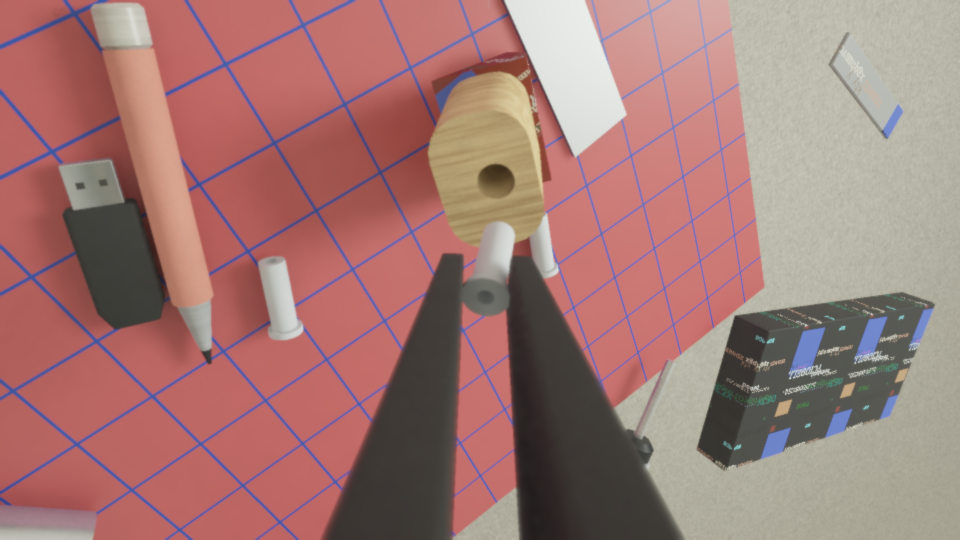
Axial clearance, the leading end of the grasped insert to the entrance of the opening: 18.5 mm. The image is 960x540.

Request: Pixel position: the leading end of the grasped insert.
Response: (498, 235)

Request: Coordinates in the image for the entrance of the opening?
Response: (495, 181)

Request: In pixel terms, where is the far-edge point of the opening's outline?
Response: (494, 199)

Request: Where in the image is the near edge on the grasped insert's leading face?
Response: (499, 221)

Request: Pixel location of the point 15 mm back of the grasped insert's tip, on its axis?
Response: (491, 269)

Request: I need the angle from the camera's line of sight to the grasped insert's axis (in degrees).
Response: 34°

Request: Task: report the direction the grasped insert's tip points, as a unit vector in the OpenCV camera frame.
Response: [0.15, -0.60, 0.79]

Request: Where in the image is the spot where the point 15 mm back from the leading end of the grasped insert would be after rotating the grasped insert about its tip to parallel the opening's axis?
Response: (496, 264)

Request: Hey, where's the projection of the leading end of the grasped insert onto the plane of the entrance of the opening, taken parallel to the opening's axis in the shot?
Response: (500, 205)

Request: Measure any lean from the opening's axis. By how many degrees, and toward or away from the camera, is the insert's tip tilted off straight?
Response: 6 degrees, toward the camera.

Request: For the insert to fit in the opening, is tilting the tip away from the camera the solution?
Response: Yes

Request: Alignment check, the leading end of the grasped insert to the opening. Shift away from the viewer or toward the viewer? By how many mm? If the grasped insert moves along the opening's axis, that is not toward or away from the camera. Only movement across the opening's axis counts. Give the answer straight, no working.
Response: Toward, 7.1 mm

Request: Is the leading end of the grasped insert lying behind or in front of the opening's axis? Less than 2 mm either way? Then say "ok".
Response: Behind

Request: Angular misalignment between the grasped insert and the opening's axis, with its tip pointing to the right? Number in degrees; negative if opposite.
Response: +4

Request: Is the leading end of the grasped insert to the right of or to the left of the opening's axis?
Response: Right

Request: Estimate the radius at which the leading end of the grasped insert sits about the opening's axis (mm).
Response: 7.4 mm
